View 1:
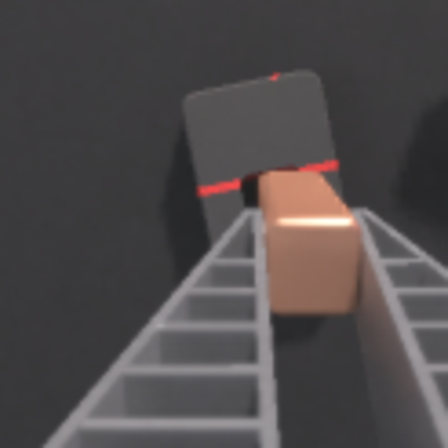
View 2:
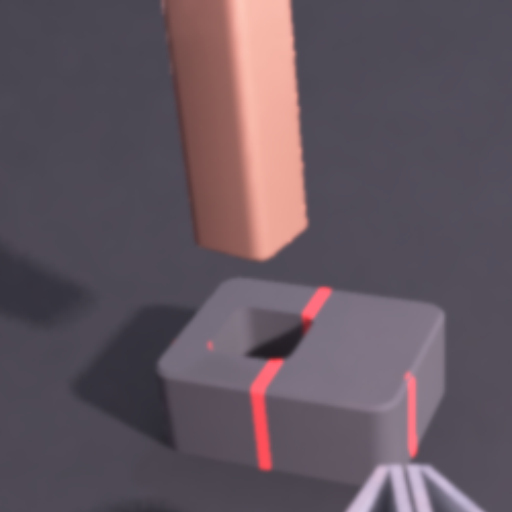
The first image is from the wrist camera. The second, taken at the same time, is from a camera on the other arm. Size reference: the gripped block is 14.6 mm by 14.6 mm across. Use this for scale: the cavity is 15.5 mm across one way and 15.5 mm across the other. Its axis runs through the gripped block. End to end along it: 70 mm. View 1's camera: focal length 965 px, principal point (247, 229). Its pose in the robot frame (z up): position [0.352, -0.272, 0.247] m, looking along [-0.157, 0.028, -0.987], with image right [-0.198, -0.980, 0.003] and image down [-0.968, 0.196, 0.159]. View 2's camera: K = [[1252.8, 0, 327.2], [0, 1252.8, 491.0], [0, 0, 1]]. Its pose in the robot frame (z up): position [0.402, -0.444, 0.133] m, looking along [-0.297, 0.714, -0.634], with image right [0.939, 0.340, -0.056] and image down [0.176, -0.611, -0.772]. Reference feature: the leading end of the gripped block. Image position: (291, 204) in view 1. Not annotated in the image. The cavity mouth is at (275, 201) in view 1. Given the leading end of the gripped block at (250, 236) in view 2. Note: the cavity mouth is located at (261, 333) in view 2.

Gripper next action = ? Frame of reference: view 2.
Twist the gripped block 11 degrees anticlockwise, as seen from its back end. Shift the gripped block 0.003 m away from the viewer. Then guide it straight in.
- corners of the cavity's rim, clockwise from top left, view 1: (237, 176), (300, 163), (312, 225), (250, 238)
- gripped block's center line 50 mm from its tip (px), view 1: (305, 244)
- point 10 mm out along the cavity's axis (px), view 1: (277, 206)
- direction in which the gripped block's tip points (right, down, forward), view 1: [0.00, -0.16, 0.99]
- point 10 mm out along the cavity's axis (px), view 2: (256, 283)
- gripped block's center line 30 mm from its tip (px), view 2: (231, 54)
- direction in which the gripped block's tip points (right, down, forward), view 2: [0.06, 0.77, 0.63]
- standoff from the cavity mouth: 0.021 m
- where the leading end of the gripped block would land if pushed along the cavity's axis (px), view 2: (262, 343)
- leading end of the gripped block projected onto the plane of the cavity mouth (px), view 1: (287, 193)
